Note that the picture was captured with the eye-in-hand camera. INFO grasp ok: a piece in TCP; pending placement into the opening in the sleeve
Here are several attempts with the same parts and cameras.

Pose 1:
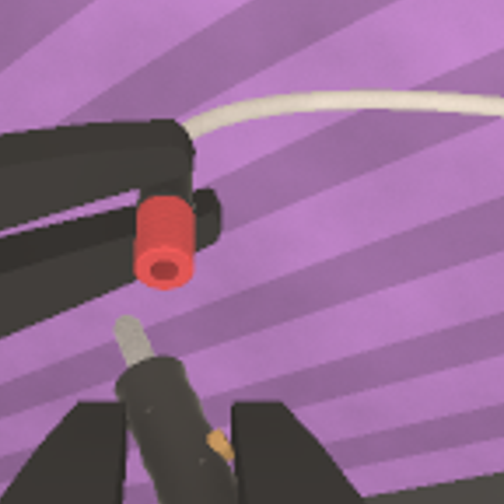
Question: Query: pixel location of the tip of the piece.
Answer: (124, 322)
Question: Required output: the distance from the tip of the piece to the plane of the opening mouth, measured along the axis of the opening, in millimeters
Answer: 12.1

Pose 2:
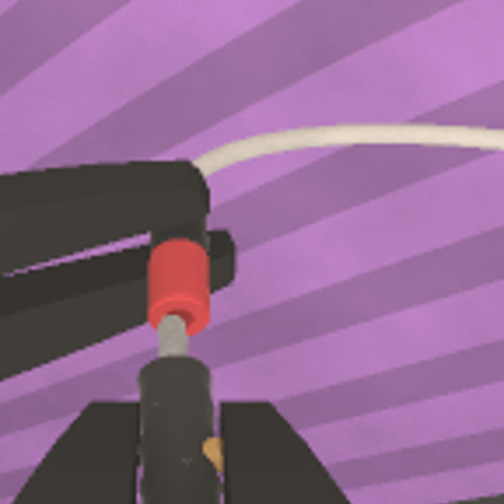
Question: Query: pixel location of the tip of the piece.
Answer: (171, 321)
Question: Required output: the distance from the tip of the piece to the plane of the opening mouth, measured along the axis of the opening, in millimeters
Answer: 1.3

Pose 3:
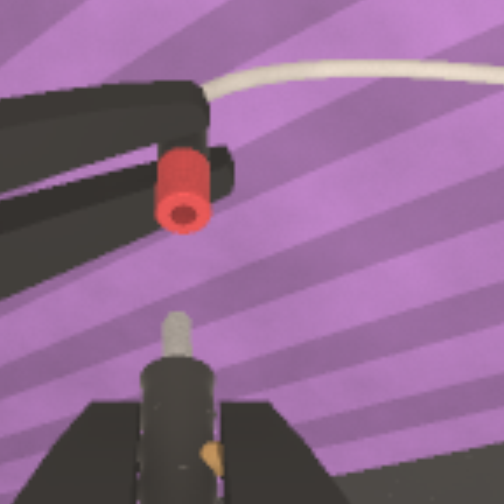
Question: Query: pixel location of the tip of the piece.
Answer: (177, 317)
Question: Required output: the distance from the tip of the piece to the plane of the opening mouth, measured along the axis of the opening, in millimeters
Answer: 29.5

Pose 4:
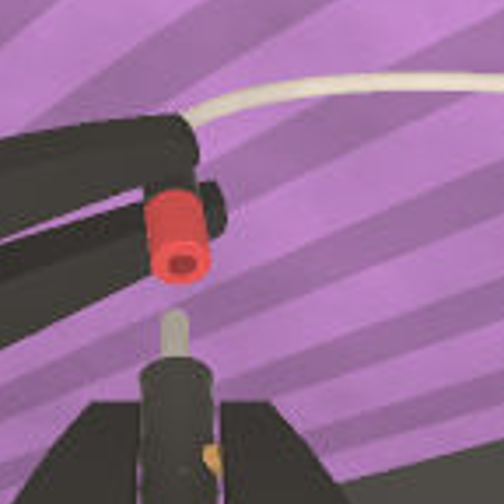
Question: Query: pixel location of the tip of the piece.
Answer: (174, 315)
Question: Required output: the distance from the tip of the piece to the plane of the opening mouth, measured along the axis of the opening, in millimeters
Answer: 10.2

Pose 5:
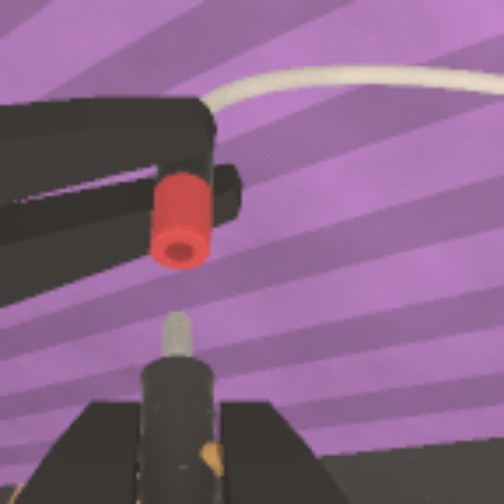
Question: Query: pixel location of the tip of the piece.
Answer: (177, 317)
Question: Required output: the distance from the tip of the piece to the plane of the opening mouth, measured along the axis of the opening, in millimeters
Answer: 12.5

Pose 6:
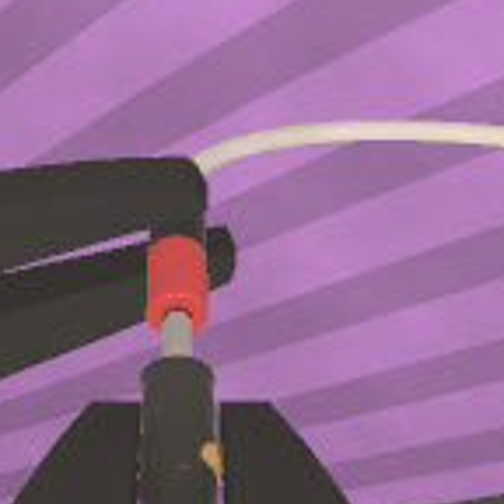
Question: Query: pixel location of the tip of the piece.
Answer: (177, 317)
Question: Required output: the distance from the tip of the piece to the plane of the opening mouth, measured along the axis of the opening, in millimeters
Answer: 0.2

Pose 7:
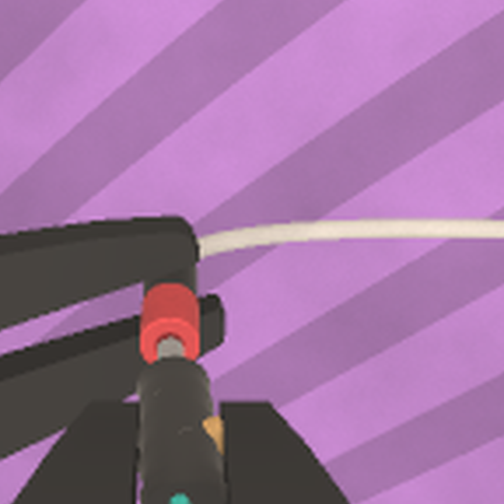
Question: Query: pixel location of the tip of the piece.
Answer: (169, 346)
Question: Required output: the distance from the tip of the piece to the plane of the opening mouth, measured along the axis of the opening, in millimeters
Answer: 0.2

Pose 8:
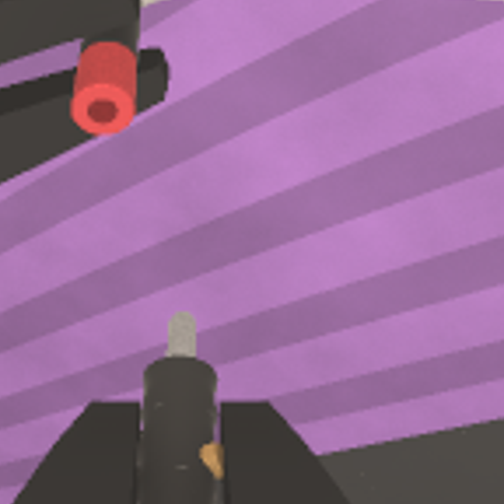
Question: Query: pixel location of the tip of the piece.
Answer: (182, 317)
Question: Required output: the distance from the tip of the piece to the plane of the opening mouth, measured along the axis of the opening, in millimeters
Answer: 23.8
